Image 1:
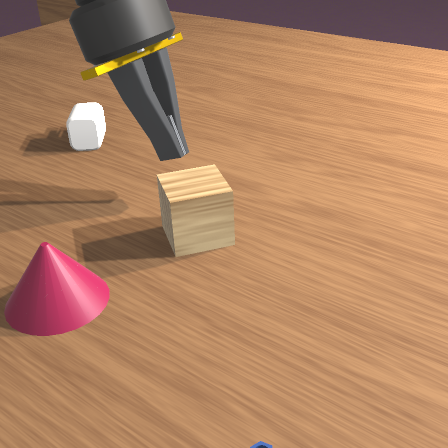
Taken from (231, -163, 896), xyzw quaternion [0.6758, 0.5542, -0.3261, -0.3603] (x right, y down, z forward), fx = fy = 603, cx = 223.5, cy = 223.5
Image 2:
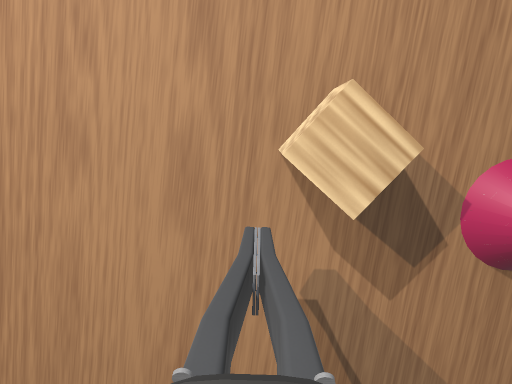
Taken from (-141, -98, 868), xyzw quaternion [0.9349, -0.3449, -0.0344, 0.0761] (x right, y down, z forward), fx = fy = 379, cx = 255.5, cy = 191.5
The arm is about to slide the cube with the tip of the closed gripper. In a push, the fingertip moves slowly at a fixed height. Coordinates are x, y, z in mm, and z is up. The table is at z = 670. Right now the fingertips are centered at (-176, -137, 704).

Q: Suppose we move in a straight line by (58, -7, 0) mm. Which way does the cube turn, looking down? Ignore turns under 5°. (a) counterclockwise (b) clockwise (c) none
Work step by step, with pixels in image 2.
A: The push goes from (257, 246) to (369, 174).
In image 2, it goes mostly right.
The center of mass is at (342, 148). Projected to the push's height, it's at (349, 150).
The push's line passes below the center of mass.
Pushing right, below the center of mass, turns it counterclockwise.
Answer: a

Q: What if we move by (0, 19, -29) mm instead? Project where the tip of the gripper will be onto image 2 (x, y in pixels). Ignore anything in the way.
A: (234, 202)

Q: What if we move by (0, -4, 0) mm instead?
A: (262, 253)

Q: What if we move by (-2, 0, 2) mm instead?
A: (253, 250)
